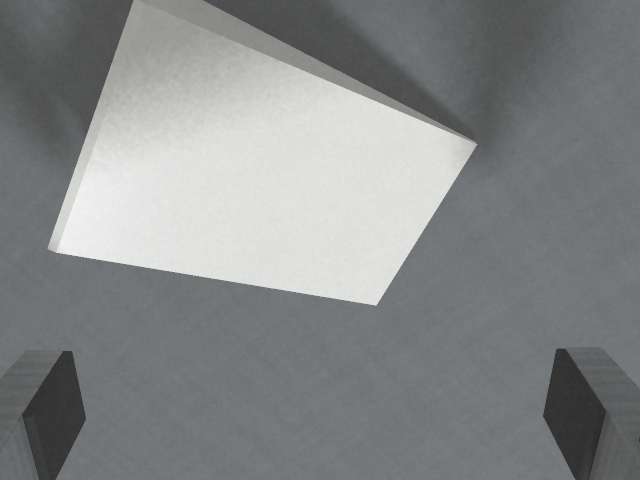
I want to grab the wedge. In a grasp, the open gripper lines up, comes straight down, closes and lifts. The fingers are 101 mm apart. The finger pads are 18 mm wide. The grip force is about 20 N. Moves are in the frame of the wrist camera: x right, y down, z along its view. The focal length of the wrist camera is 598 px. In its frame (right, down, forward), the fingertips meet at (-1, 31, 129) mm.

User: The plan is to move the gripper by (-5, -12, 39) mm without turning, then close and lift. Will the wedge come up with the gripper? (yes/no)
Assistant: no

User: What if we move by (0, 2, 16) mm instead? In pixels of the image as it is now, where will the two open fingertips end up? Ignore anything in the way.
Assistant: (105, 379) and (522, 376)

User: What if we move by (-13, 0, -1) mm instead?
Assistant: (16, 386) and (489, 383)
